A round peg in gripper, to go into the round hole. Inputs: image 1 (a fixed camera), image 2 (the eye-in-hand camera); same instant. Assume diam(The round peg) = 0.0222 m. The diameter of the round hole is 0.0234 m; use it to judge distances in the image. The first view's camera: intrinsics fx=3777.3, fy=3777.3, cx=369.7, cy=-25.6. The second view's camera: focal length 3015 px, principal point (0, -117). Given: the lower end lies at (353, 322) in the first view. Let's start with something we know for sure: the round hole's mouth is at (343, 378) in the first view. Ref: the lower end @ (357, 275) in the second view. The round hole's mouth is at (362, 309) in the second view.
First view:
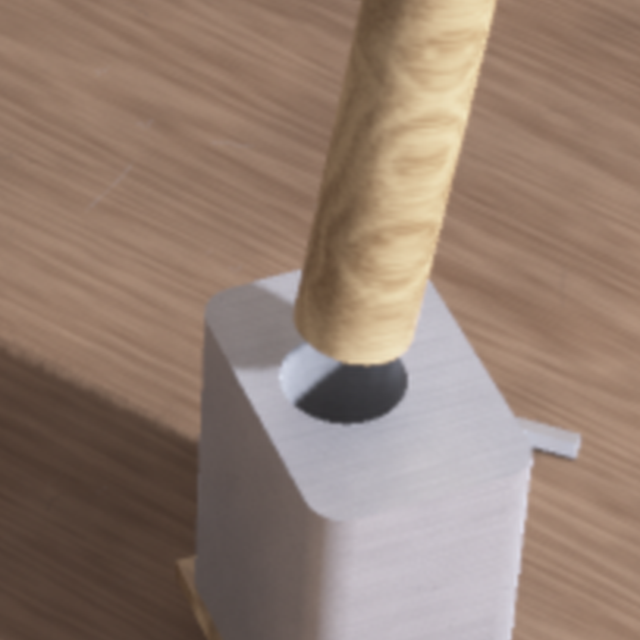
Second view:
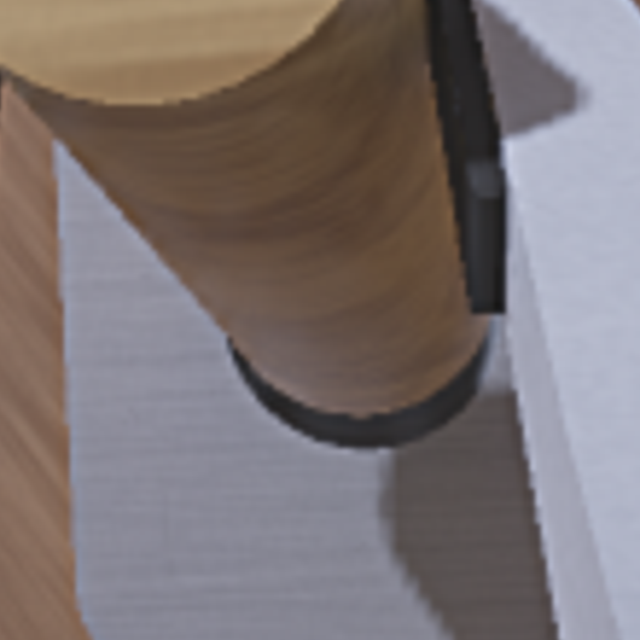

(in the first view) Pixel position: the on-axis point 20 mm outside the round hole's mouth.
(349, 298)

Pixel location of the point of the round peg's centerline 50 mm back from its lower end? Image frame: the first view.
(403, 107)

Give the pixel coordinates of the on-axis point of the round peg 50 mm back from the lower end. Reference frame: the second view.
(286, 141)

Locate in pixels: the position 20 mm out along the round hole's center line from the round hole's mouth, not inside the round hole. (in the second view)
(371, 269)

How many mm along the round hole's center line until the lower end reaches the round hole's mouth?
14.4 mm

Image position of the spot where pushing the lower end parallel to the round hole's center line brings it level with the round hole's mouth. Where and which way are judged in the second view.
(351, 304)

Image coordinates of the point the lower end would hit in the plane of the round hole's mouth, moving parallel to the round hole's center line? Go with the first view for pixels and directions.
(349, 378)

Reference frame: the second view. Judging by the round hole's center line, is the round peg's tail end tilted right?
No

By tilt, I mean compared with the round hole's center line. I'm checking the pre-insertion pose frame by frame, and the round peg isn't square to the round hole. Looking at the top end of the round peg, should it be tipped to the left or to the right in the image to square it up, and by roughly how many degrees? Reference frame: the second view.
To the right, about 7.3°
